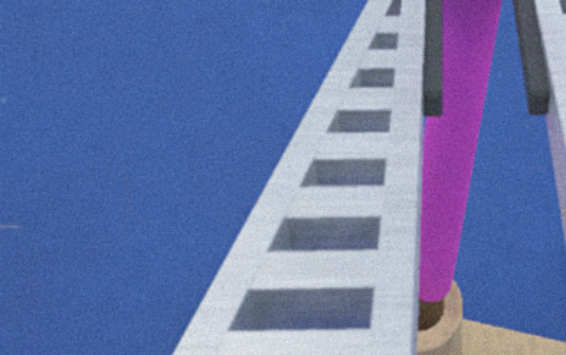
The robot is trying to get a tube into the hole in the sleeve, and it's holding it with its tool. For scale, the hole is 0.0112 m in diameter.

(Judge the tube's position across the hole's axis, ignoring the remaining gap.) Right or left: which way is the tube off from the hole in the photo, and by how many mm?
Right, 2.7 mm
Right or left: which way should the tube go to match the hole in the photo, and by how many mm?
Left, 2.7 mm
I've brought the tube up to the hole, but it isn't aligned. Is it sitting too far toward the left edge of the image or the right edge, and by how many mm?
The right edge, 2.7 mm
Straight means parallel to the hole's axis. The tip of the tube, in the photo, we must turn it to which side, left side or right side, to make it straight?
right
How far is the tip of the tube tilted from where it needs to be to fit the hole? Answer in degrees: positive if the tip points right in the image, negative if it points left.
-5.6°
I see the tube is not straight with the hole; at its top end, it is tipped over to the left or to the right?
It is tipped to the right.
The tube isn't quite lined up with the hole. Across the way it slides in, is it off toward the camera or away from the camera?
away
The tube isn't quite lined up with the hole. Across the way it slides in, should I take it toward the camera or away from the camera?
toward
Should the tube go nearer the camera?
Yes
